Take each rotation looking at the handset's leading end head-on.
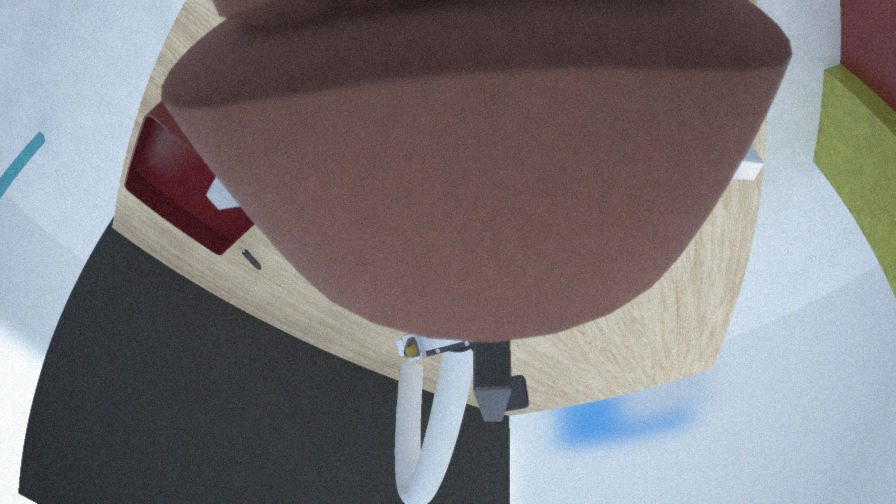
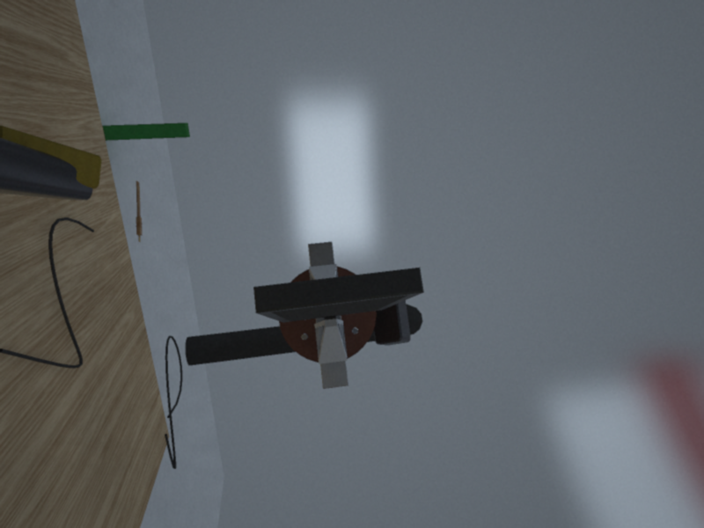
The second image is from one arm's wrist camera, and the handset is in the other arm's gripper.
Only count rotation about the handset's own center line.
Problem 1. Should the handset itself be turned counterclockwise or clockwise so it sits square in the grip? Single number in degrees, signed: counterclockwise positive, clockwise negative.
-1
